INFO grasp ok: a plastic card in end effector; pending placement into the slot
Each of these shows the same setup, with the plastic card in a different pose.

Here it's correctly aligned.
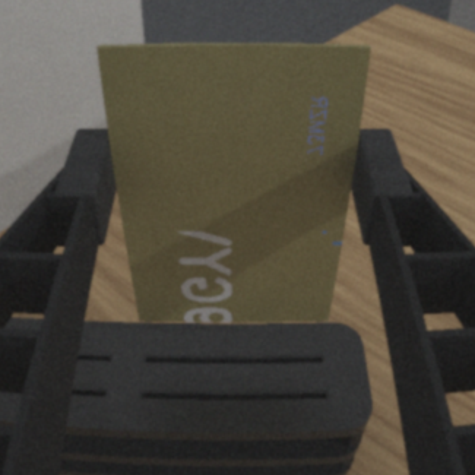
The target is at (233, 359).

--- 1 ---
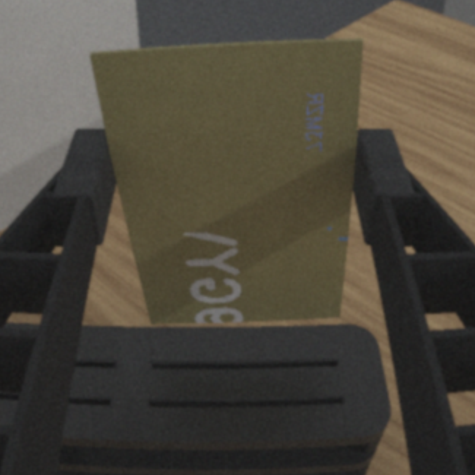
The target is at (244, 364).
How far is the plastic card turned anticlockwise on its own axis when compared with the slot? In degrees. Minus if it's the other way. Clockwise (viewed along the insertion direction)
-1
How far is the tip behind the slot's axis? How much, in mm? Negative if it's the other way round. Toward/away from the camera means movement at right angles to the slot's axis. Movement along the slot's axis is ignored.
6
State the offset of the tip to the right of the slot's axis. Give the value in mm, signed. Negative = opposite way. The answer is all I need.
0
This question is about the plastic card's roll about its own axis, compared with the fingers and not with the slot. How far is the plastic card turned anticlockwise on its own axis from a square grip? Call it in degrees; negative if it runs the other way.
0
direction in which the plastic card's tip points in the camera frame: [0.06, 0.78, 0.62]

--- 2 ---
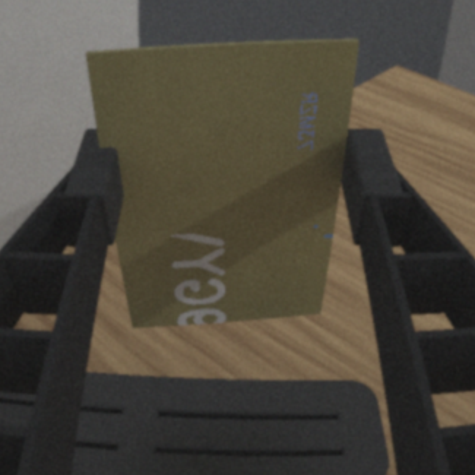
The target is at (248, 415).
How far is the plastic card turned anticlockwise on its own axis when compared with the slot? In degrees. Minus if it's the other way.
6
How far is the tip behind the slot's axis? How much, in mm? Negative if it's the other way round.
12
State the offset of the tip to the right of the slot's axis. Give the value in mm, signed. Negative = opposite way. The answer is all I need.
-9
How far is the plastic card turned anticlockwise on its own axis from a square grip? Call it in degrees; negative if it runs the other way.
6
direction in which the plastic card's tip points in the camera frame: [0.00, 0.78, 0.62]

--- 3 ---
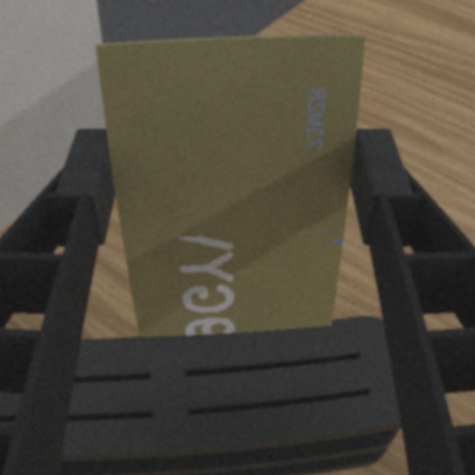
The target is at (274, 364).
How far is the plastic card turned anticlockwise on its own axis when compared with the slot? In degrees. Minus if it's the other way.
-2
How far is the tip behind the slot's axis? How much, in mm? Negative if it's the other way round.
-2
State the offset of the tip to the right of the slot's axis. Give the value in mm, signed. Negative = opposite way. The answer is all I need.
-12
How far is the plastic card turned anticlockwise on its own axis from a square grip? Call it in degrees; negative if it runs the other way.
4
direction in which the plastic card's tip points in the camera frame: [0.01, 0.83, 0.56]

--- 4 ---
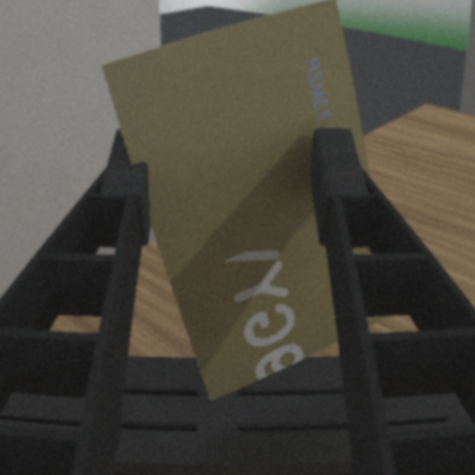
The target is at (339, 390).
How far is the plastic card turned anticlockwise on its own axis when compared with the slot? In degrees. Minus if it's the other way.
22
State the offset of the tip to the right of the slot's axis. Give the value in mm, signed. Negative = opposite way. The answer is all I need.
-10
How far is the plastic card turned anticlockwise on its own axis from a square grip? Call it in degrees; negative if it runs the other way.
22
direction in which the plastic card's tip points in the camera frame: [0.24, 0.91, 0.34]

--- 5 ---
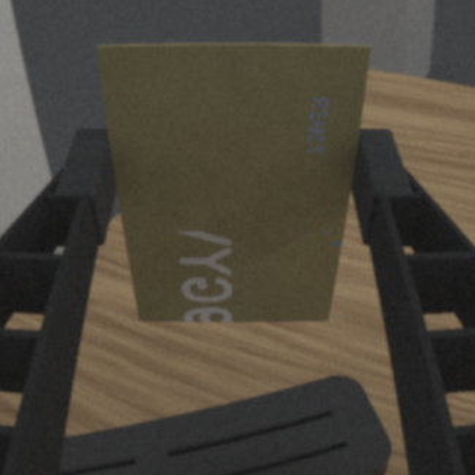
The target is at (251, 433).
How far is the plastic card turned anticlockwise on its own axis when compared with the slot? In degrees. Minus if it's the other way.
-15
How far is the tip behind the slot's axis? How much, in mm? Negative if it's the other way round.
11
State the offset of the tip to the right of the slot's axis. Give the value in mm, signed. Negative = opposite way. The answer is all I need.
-3
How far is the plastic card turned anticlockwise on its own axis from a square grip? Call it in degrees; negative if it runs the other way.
0
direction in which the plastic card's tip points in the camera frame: [0.00, 0.78, 0.62]

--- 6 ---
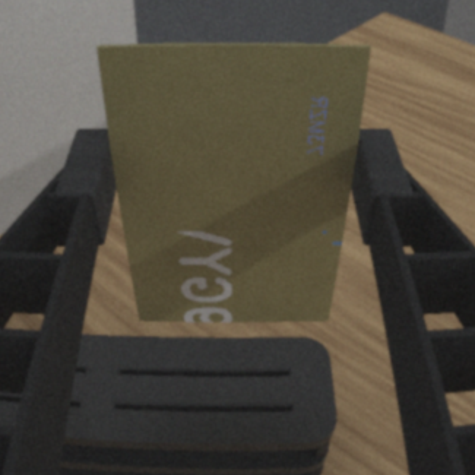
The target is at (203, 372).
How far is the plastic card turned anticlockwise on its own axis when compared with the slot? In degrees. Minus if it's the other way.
0
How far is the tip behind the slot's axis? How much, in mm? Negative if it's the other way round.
-1
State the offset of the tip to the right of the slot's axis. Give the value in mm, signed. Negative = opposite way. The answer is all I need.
10
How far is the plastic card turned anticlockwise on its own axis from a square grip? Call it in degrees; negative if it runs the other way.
0
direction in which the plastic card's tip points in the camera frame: [0.00, 0.78, 0.62]

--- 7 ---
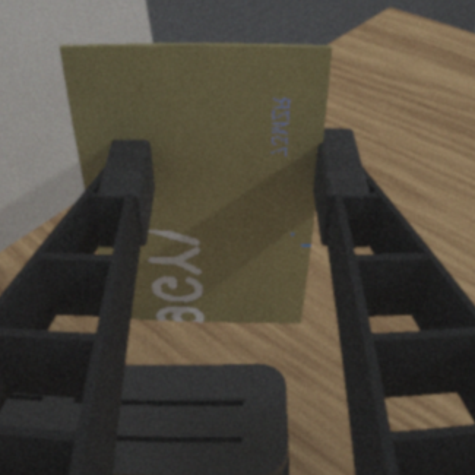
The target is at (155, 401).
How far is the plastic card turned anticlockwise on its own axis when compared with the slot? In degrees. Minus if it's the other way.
0
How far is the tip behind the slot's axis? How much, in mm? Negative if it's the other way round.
3
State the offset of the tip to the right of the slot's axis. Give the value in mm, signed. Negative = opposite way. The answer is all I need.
21
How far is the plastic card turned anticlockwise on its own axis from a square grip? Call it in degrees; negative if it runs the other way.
-1
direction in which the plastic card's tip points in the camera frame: [0.00, 0.78, 0.62]
